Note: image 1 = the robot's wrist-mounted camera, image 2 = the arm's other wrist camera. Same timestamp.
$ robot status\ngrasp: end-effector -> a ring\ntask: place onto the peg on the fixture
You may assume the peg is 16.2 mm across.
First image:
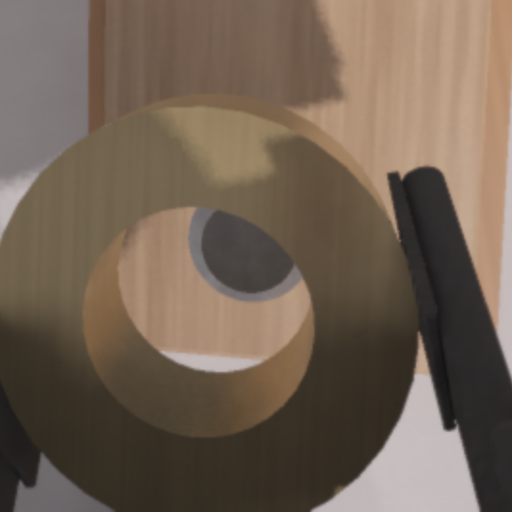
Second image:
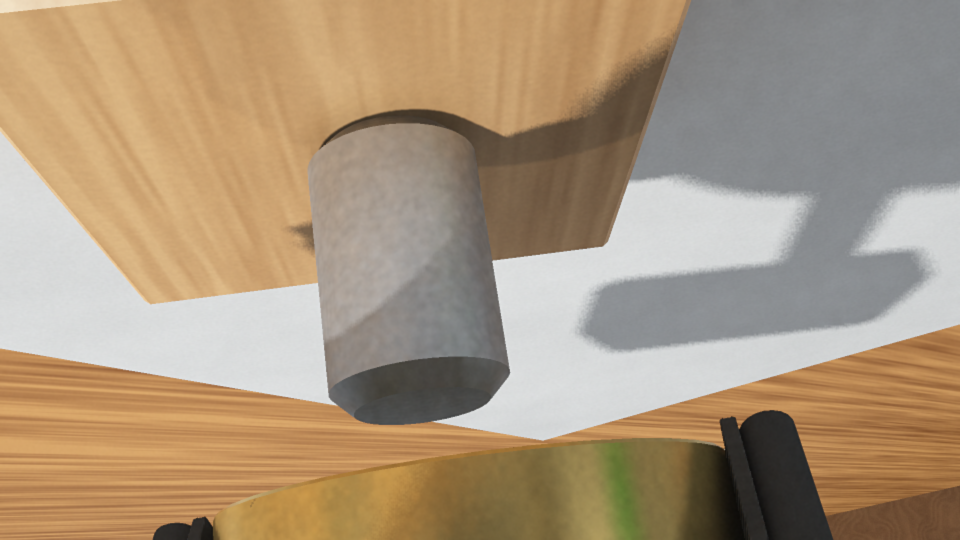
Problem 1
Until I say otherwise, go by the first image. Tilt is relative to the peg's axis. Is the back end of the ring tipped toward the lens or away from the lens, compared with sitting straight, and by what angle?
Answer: Toward the lens, 3°

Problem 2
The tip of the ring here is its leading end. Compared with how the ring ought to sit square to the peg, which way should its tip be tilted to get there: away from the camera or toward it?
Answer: Toward it

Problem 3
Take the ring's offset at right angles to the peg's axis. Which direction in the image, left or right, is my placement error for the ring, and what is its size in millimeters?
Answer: Left, 3 mm

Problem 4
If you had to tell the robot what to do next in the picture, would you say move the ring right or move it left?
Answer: I'd say move it right.

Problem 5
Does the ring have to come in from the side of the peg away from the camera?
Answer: Yes

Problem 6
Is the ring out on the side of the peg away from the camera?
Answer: Yes
